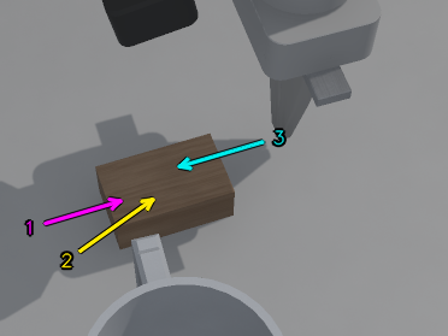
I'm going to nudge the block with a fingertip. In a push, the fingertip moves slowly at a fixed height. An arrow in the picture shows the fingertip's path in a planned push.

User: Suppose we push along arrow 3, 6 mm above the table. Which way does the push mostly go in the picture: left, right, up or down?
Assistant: left

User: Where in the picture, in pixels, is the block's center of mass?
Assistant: (165, 191)

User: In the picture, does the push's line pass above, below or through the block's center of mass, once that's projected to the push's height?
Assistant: Above it

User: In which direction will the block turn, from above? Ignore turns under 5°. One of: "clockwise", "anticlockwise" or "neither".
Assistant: anticlockwise
